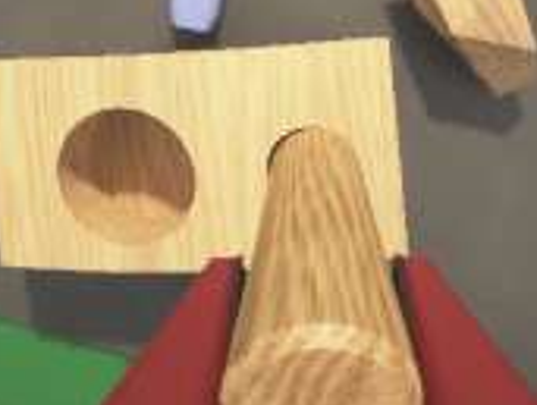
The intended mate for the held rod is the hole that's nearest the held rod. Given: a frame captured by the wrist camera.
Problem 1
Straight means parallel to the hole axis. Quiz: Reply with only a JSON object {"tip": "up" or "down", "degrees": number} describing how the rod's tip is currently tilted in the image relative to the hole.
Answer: {"tip": "up", "degrees": 4}
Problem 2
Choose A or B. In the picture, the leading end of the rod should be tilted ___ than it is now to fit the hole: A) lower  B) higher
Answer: A
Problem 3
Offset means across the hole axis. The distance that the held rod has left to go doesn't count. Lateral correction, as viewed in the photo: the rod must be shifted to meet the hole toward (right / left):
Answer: Left
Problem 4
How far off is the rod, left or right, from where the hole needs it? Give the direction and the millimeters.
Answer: 1.5 mm right
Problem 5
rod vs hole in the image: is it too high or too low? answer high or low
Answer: high
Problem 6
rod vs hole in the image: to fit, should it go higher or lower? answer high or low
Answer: low
